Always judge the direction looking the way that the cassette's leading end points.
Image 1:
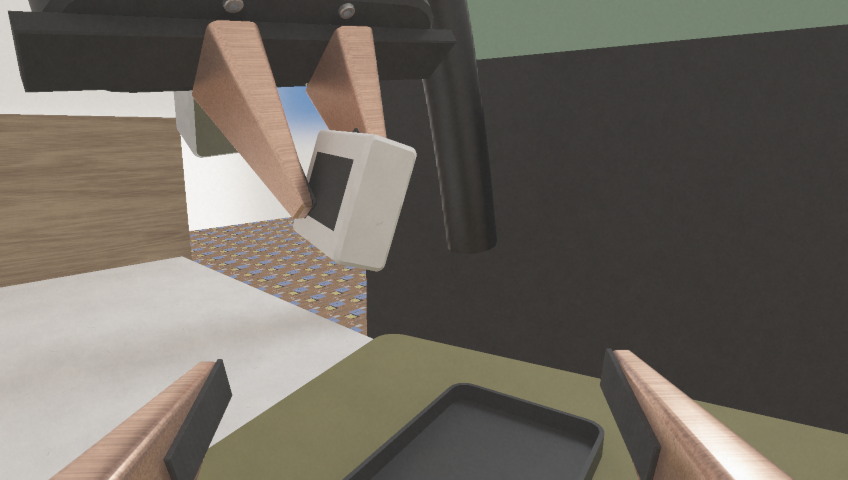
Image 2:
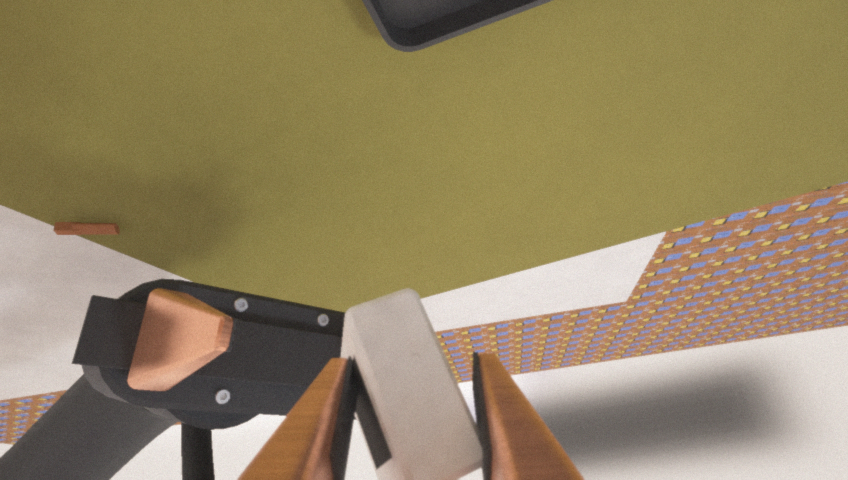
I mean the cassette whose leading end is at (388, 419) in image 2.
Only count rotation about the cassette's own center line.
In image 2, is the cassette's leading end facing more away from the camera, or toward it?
Away
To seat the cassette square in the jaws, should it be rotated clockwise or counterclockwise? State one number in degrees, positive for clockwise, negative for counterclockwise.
23
